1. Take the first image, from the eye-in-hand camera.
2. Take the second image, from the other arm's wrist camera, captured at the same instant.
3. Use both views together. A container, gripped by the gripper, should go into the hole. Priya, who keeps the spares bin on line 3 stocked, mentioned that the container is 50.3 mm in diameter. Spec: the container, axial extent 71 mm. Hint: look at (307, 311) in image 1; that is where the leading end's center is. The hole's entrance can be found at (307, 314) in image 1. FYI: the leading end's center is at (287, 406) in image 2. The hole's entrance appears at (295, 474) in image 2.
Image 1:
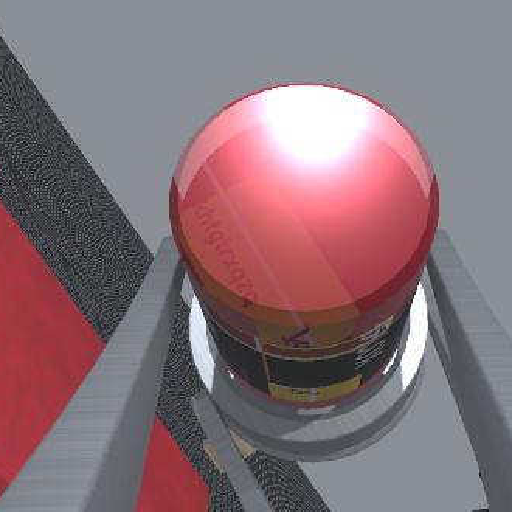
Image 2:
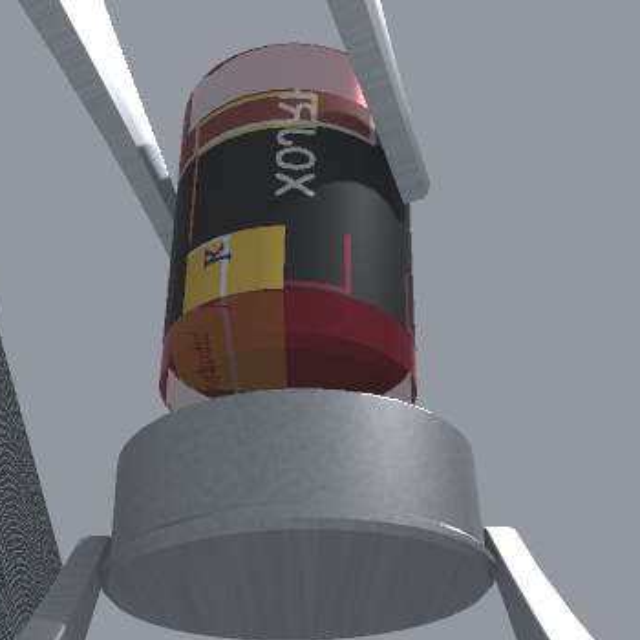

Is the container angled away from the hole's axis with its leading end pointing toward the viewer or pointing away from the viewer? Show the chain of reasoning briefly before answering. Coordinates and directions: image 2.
Leading end at (287, 406)
50 mm back along its center line: (293, 200)
If it were straight, that would be at (283, 207)
The difference has a component of 6.4 px toward the viewer
At about 3.1 px/mm, that's 6.4 / 3.1 = 2.1 mm
Its back end leans asin(2.1 / 50) = 2° that way, so its leading end points away from the viewer
So: away
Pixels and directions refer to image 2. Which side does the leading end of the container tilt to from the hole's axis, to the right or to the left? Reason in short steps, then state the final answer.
Leading end at (287, 406)
50 mm back along its center line: (293, 200)
If it were straight, that would be at (283, 207)
The difference has a component of 9.4 px to the right
At about 4.56 px/mm, that's 9.4 / 4.56 = 2.1 mm
Its back end leans asin(2.1 / 50) = 2° that way, so its leading end points to the left
So: left
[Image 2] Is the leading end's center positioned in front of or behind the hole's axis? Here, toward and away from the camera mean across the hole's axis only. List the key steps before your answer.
Image 2: leading end at (287, 406), hole at (295, 474)
Image 1: leading end at (307, 311), hole at (307, 314)
Let g be the gap along the axis, d the offset away from image 2's camera, and s the offset to the right in image 2
s ≈ -1.3 mm
In image 2 it looks 13.2 mm out along the axis: 0.91 g - 0.41 d = 13.2
In image 1 it looks 0.7 mm out along the axis: 0.33 g + 0.89 d + 0.32 s = 0.7
Solving: g = 12.9 mm, d = -3.5 mm
So: in front
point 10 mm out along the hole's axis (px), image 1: (305, 302)
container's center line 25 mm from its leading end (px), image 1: (306, 278)
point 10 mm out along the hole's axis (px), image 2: (294, 427)
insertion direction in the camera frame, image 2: [0.02, 0.90, -0.44]
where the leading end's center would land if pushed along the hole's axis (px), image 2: (288, 466)
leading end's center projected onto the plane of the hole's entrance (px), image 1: (310, 327)
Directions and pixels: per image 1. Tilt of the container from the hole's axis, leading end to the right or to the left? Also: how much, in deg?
left, 3 degrees
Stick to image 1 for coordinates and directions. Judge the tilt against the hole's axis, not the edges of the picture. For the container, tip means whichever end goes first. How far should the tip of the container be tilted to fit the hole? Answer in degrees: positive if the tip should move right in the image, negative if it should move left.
+3°
